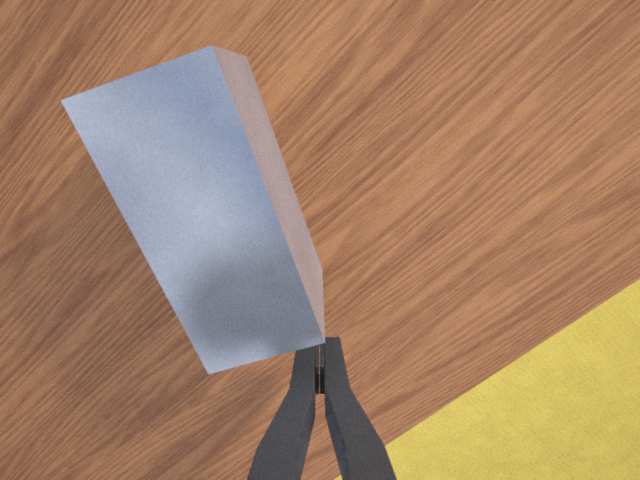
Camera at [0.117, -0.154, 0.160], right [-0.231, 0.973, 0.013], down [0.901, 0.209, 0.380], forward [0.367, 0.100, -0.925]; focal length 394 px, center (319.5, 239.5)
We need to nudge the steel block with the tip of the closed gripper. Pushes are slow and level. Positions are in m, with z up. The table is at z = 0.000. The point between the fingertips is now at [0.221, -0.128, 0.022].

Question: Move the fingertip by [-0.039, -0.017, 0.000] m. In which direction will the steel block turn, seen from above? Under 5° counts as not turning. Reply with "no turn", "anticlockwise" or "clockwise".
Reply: anticlockwise

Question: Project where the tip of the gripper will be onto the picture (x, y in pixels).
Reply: [300, 262]
